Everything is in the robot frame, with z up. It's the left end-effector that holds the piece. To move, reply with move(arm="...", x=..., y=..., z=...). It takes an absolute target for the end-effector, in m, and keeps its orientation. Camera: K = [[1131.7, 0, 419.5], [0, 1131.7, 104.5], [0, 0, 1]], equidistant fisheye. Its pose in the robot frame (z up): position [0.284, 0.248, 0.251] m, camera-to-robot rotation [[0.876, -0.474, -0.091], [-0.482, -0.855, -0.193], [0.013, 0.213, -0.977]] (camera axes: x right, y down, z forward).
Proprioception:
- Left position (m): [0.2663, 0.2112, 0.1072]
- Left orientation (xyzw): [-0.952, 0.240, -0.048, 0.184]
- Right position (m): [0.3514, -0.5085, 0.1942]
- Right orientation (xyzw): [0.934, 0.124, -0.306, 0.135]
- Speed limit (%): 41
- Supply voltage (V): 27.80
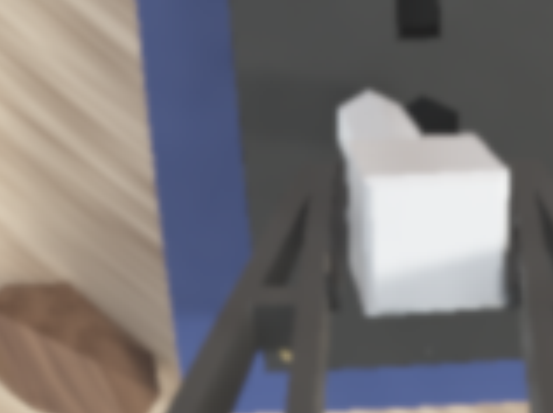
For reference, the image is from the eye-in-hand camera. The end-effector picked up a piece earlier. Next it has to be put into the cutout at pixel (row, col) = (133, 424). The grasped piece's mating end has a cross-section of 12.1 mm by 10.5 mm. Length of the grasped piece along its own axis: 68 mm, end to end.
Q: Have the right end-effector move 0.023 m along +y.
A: move(arm="right", x=0.3514, y=-0.4855, z=0.1942)

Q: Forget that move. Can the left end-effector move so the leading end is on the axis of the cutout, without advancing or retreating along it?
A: move(arm="left", x=0.2735, y=0.2042, z=0.1072)

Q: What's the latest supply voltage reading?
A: 27.80 V
